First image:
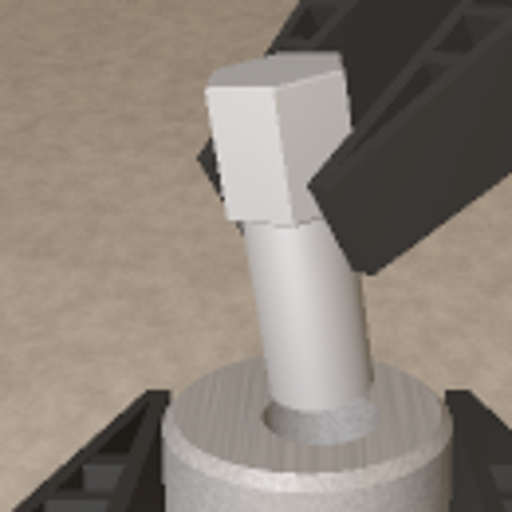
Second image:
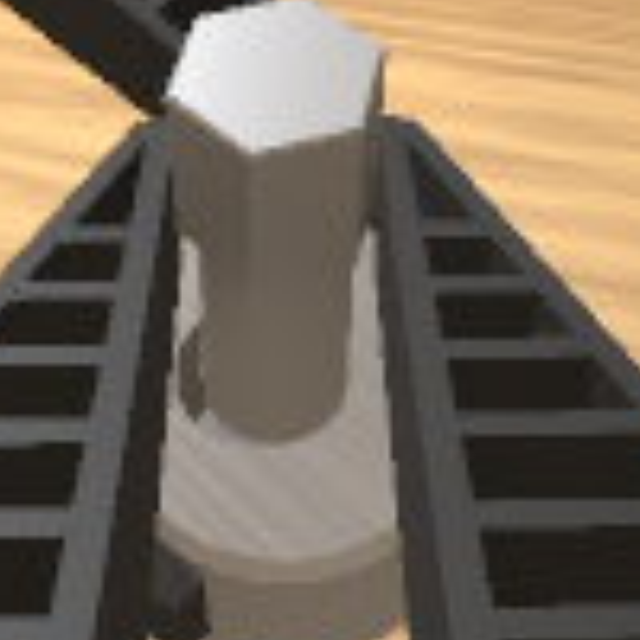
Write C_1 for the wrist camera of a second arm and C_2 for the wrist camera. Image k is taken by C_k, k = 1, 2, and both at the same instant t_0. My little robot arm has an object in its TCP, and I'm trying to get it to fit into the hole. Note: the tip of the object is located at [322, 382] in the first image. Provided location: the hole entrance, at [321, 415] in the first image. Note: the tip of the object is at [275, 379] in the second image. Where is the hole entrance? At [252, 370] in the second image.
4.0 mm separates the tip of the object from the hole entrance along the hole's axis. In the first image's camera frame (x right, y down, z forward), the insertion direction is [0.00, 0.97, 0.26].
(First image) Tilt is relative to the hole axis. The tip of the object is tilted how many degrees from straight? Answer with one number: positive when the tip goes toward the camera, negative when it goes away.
-5°

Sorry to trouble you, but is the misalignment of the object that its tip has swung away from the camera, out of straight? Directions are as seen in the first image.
Yes

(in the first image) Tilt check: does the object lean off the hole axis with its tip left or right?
right

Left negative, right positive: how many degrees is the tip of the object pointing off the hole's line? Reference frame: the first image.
8°

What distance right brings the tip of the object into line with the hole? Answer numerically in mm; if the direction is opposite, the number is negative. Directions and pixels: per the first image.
0

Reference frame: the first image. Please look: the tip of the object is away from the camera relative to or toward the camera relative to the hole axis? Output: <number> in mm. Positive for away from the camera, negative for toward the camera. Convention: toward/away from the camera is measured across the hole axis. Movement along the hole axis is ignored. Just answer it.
4

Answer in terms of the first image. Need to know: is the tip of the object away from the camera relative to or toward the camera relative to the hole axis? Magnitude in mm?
away, 4 mm
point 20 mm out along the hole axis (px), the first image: [321, 302]
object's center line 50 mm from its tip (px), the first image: [279, 97]
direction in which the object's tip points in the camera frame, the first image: [0.13, 0.93, 0.34]
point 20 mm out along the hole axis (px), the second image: [247, 295]
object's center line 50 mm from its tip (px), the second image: [277, 99]
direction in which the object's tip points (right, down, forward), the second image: [-0.02, 0.77, 0.64]
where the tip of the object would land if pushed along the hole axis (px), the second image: [276, 393]
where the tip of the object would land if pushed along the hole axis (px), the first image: [322, 404]

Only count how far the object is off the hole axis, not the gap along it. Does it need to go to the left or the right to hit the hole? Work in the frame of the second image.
left

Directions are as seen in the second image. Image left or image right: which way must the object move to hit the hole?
Image left
